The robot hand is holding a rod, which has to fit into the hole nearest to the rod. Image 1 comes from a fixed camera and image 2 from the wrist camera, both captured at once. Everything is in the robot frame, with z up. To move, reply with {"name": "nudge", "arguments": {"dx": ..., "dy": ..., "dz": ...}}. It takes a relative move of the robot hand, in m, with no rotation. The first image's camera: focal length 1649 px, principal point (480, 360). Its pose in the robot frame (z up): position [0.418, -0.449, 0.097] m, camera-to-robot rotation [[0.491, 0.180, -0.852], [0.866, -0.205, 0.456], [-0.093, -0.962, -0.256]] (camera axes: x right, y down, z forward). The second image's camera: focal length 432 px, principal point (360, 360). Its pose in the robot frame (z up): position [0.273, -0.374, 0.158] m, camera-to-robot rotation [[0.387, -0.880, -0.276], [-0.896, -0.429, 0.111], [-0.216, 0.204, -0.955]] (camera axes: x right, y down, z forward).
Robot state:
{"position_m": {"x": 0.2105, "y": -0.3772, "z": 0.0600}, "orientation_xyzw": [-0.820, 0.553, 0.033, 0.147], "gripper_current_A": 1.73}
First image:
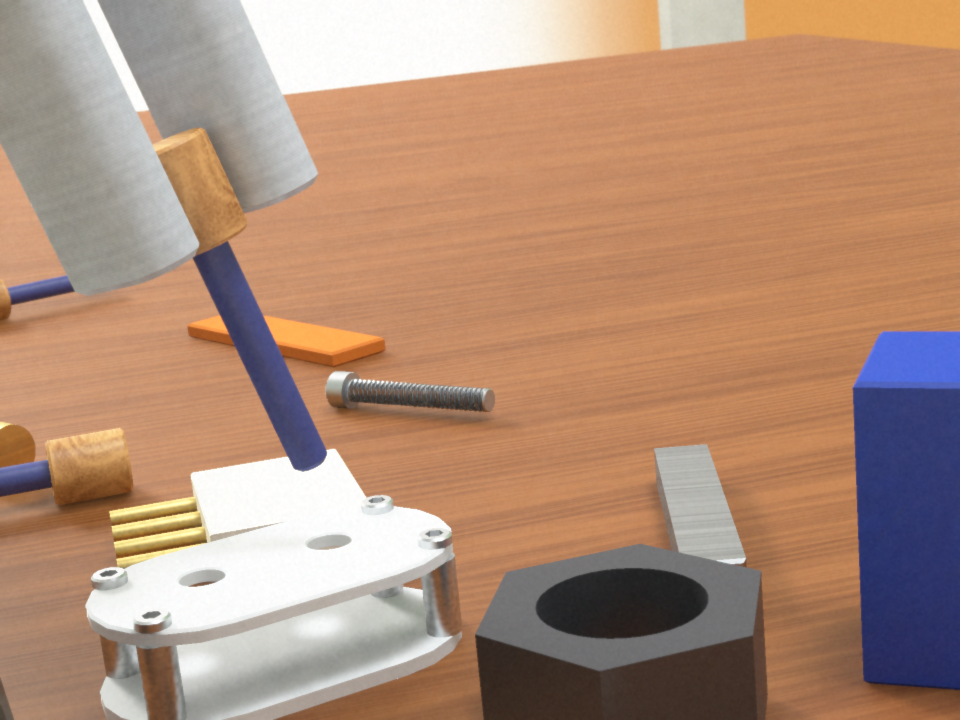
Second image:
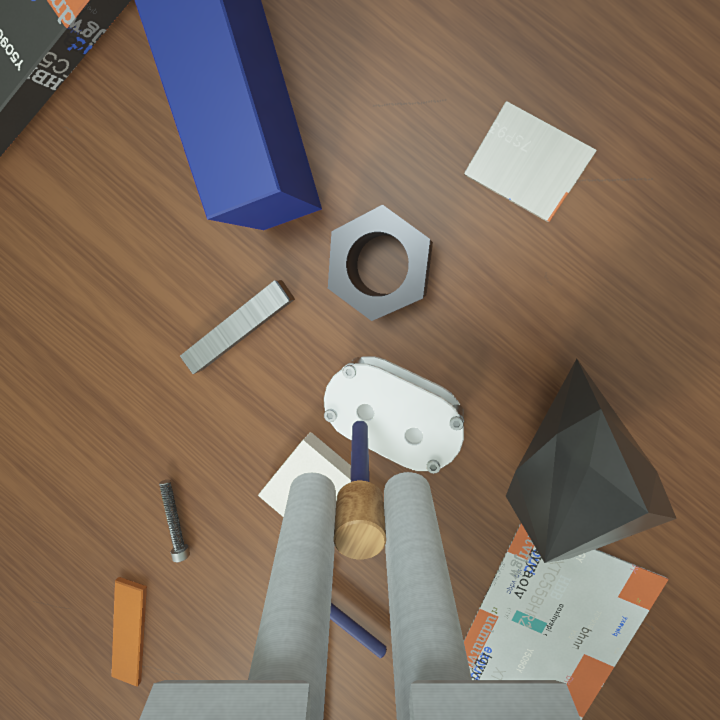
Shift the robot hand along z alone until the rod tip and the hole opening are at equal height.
{"name": "nudge", "arguments": {"dx": 0.0000, "dy": 0.0000, "dz": -0.0114}}
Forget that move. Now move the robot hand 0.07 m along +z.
{"name": "nudge", "arguments": {"dx": 0.0000, "dy": 0.0000, "dz": 0.0700}}
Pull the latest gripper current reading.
1.73 A
